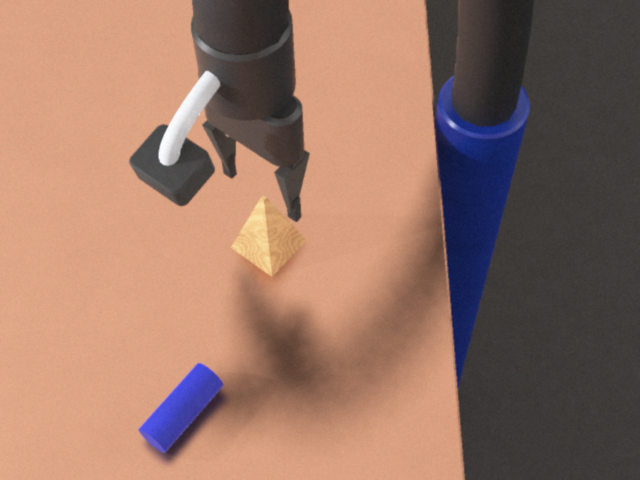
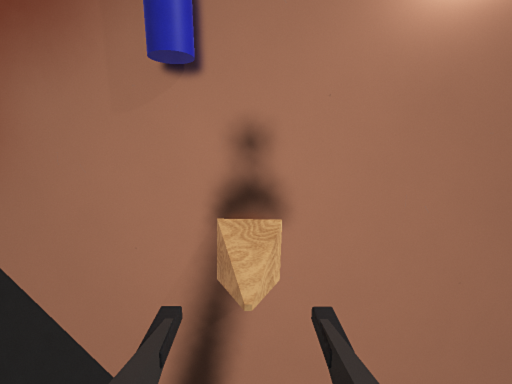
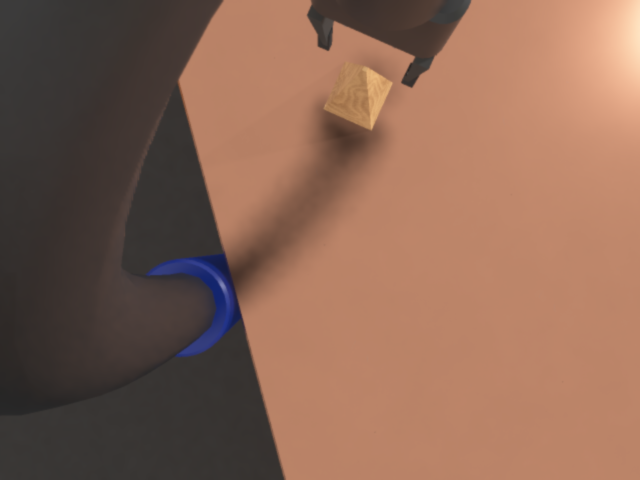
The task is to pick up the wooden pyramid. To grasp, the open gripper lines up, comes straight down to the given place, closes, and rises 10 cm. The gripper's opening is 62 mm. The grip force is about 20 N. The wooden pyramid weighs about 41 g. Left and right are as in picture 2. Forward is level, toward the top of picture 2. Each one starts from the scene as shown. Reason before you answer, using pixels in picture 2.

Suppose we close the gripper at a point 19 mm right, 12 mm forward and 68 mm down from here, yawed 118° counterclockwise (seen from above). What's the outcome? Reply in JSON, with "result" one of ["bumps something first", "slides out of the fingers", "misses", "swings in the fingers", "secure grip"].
Open fingertips: (255, 202) and (293, 275)
Their height above the table: 15 mm
Way in: clear.
The fingers overlap it by 15 mm from their tips.
They meet a corner or a slope.
That's too steep for friction to hold.
Answer: {"result": "slides out of the fingers"}

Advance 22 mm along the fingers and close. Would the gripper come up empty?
Open fingertips: (192, 288) and (302, 288)
Their height above the table: 61 mm
Way in: clear.
The fingers overlap it by 15 mm from their tips.
Width at the pads: 12 mm
Once gripped, the pads press on it about 15° from head-on.
Weight: about 41 g
Center of mass: (248, 261), 2 mm horizontally from the middle of where it's gripped
The pads can hold that.
Answer: No

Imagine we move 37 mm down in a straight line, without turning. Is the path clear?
Path of the gripper's tip: (247, 312) to (248, 275)
Height above the table: 83 mm to 46 mm
Nothing is in the way.
Answer: Yes

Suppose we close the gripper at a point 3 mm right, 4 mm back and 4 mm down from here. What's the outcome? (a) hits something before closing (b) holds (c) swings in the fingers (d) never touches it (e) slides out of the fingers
Open fingertips: (190, 314) and (314, 315)
Their height above the table: 78 mm
Way in: clear.
Between the pads: nothing. They close 3 mm short of it.
Answer: d

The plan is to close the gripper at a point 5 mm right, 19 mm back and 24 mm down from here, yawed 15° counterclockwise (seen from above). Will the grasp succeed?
Open fingertips: (204, 329) and (307, 304)
Their height above the table: 59 mm
Way in: clear.
Between the pads: nothing. They close 7 mm to the side of it.
Answer: No.

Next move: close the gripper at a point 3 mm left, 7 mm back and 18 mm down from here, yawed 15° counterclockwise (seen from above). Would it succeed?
Open fingertips: (188, 317) and (297, 290)
Their height above the table: 65 mm
Way in: clear.
The fingers overlap it by 11 mm from their tips.
Width at the pads: 11 mm
Once gripped, the pads press on it about 20° from head-on.
Weight: about 41 g
Center of mass: (248, 261), 3 mm horizontally from the middle of where it's gripped
The pads can hold that.
Answer: Yes

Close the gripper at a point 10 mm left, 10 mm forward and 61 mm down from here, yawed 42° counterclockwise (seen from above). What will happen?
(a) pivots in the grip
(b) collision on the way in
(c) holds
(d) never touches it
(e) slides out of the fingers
Open fingertips: (200, 273) and (267, 218)
Their height above the table: 22 mm
Way in: clear.
The fingers overlap it by 27 mm from their tips.
They meet a corner or a slope.
That's too steep for friction to hold.
Answer: e

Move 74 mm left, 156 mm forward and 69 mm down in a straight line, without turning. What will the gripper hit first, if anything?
Path of the gripper's tip: (247, 312) to (129, 20)
Height above the table: 83 mm to 13 mm
After 168 mm, a finger hits the rod at (189, 48).
Answer: The rod
